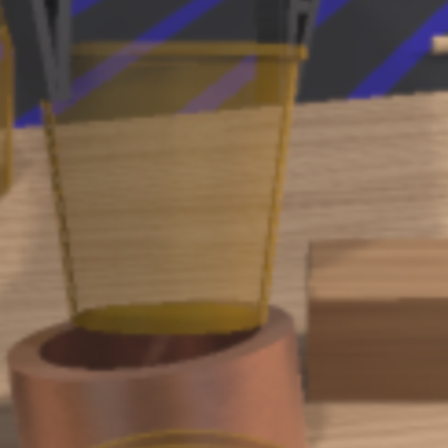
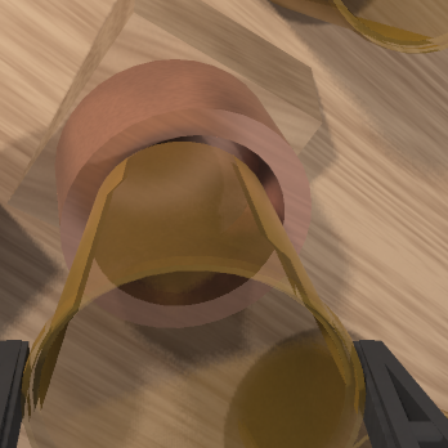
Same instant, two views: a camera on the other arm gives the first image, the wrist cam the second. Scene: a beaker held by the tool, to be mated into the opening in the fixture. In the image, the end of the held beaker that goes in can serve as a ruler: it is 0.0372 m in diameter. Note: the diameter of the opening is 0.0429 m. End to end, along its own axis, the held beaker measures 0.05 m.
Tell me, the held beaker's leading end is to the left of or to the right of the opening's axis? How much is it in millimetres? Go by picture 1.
3.8 mm right
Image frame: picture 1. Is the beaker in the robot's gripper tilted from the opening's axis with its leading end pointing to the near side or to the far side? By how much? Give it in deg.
6 deg to the near side
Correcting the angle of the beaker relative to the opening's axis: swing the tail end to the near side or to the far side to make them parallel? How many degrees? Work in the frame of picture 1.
6 deg to the near side
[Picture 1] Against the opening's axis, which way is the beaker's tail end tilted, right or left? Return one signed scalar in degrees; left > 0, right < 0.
-7
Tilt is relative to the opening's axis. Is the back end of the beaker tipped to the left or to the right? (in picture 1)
right
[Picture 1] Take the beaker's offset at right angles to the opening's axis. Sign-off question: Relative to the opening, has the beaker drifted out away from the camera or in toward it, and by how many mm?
In toward the camera, 0.9 mm
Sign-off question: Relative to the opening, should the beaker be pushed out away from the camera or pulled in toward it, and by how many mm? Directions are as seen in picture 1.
Out away from the camera, 0.9 mm
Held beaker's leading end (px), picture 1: [168, 319]
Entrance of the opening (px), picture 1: [150, 336]
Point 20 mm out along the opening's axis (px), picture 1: [136, 233]
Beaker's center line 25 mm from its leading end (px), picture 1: [167, 186]
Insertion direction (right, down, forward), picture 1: [0.12, 0.96, 0.24]
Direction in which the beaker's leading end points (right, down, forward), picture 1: [0.00, 0.99, 0.14]
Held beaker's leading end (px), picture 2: [181, 220]
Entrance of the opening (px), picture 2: [188, 224]
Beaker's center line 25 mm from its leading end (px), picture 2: [186, 298]
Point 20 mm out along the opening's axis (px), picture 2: [209, 283]
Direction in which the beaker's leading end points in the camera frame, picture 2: [0.00, -0.36, 0.93]
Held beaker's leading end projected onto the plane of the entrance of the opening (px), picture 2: [178, 212]
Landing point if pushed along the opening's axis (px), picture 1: [170, 335]
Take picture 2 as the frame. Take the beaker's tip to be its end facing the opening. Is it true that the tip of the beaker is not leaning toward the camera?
Yes
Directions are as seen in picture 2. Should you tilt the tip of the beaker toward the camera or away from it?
toward
